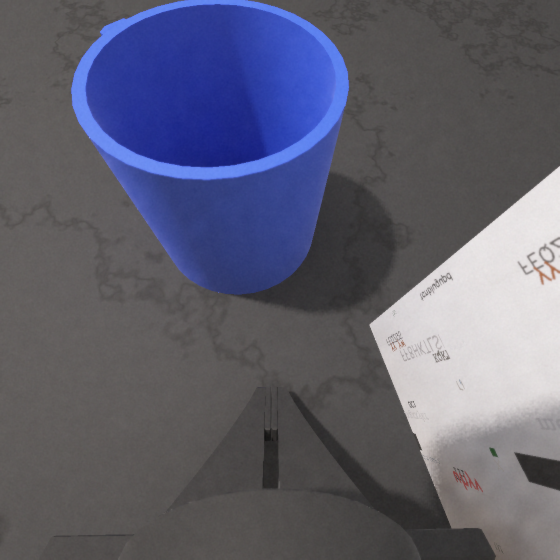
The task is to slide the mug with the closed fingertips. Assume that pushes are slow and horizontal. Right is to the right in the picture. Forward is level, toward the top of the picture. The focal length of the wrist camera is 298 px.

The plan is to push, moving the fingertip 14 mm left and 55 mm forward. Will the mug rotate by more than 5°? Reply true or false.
false
